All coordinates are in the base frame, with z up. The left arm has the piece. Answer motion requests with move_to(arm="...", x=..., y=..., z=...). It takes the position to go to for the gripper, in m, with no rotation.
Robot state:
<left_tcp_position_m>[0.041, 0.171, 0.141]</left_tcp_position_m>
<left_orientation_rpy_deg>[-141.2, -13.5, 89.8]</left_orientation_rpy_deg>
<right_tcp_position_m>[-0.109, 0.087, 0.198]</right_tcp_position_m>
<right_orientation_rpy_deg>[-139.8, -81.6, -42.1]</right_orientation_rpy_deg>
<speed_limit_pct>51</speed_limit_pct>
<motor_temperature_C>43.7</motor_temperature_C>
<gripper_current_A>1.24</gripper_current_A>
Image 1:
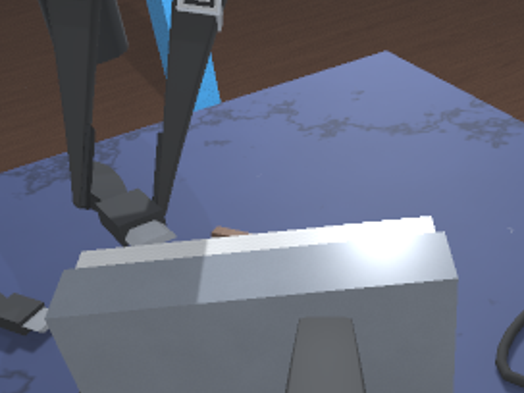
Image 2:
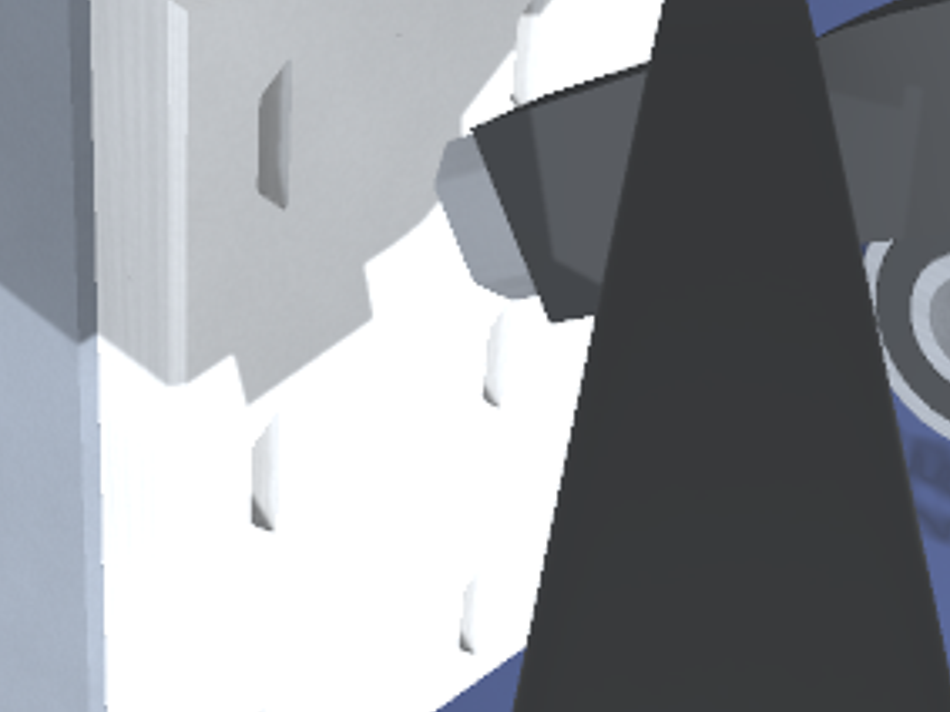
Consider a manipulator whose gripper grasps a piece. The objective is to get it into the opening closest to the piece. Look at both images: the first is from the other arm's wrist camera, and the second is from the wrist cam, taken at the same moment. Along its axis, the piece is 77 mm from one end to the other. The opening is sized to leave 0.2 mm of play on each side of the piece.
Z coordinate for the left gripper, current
0.141 m
